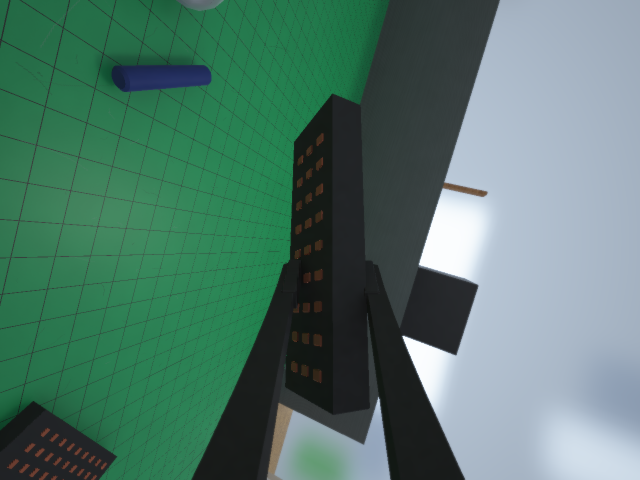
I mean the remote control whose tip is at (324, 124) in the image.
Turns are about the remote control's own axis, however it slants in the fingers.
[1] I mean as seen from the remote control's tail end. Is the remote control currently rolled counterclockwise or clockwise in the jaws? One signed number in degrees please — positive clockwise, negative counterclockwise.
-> 30
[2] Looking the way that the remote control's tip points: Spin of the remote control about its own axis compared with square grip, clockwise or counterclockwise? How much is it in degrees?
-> clockwise, 30°
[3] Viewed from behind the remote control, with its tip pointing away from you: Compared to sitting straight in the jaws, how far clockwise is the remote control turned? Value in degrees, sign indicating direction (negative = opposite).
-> 30
